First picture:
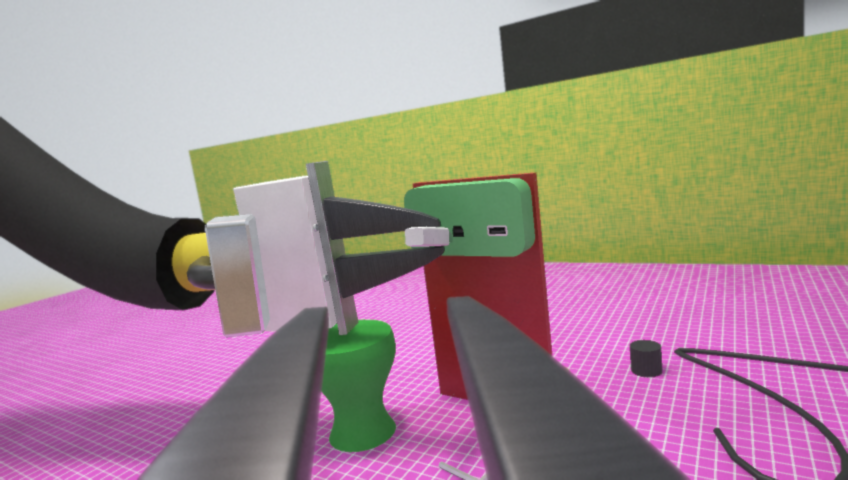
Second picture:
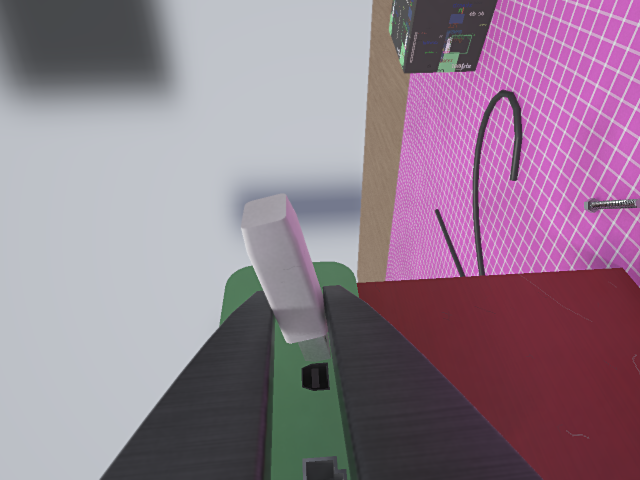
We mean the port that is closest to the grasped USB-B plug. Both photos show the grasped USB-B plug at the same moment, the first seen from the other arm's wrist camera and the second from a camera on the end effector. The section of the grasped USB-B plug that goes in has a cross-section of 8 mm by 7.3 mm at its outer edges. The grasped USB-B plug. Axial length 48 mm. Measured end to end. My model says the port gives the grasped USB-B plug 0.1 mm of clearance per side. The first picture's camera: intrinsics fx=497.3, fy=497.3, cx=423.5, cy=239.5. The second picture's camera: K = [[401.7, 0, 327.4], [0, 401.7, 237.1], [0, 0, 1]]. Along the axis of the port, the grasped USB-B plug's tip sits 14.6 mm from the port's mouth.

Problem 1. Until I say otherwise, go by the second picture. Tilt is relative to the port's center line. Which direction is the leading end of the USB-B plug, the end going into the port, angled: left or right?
right

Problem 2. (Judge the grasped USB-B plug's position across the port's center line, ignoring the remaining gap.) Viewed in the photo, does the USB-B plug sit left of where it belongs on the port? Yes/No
No

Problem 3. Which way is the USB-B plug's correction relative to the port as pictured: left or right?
Left

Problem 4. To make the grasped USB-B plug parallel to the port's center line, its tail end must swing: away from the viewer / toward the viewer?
Toward

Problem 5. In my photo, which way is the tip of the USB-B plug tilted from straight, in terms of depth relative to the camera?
Toward the camera

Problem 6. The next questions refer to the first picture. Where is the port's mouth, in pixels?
(457,231)

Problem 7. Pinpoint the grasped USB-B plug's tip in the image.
(447,237)

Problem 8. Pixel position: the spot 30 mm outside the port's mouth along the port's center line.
(434,240)

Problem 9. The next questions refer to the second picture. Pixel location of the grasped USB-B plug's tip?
(317,350)

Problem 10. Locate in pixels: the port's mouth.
(315,376)

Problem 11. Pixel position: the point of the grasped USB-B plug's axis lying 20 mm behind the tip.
(298,300)

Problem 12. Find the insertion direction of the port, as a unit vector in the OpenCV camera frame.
[0.00, 0.74, 0.68]

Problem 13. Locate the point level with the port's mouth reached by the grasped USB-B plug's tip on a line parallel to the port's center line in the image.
(318,376)

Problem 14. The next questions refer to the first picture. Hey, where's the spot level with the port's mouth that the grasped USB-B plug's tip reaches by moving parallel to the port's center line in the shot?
(458,232)
